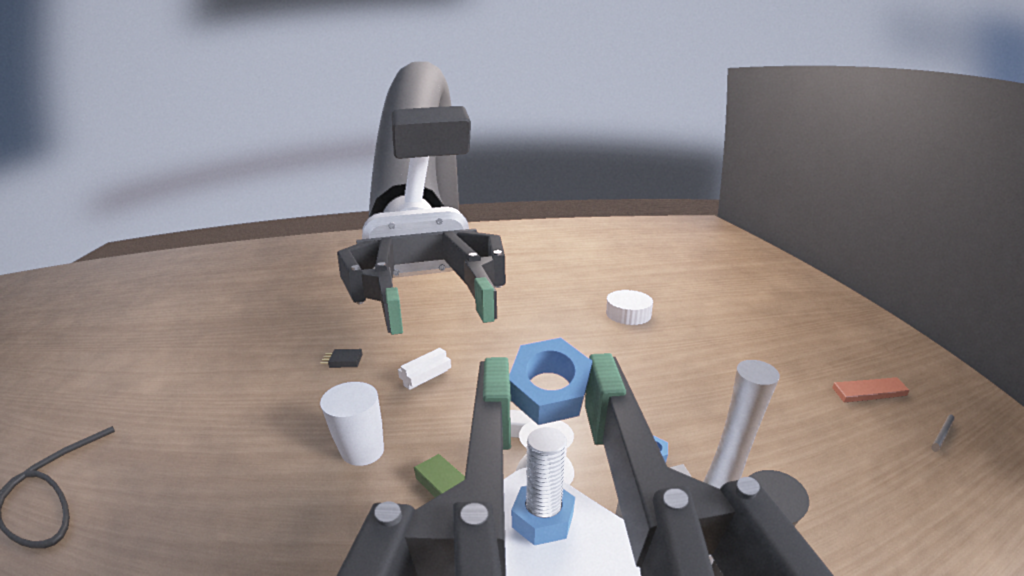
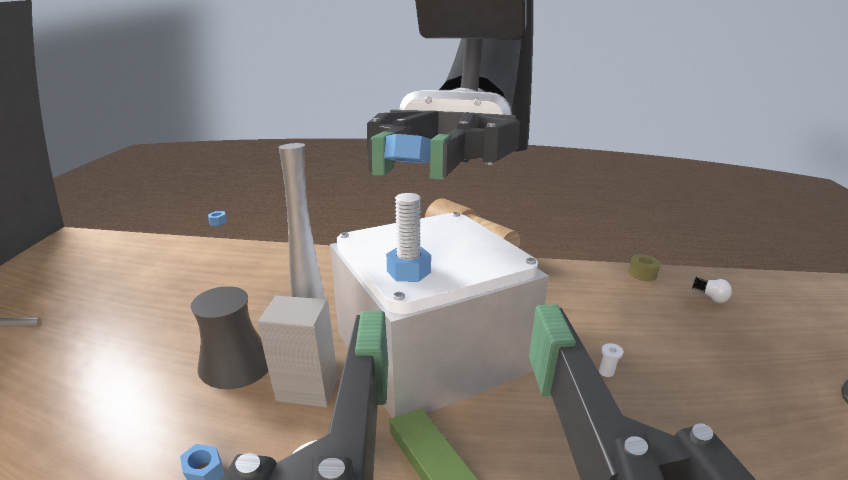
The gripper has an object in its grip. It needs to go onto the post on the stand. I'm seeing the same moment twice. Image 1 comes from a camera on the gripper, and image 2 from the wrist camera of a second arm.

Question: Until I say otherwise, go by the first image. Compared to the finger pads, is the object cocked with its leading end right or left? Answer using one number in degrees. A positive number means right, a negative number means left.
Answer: 0.8
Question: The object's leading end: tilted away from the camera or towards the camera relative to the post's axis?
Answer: Away
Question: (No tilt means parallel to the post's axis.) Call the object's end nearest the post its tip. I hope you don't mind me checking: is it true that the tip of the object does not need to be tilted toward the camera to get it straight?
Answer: No
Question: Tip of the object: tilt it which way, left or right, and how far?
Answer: 1.7° to the right
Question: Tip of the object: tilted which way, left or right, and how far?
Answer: 1.7° to the left
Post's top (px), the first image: (546, 438)
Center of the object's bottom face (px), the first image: (548, 391)
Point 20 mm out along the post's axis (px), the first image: (549, 383)
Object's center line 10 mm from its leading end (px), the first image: (550, 370)
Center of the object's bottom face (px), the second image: (407, 160)
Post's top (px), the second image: (408, 196)
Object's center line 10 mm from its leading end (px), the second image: (410, 138)
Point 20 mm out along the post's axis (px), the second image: (407, 154)
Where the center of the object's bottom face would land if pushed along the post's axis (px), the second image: (408, 196)
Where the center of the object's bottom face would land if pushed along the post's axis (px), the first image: (547, 439)
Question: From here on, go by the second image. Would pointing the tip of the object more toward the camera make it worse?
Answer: Yes
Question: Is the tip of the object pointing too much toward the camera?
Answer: Yes
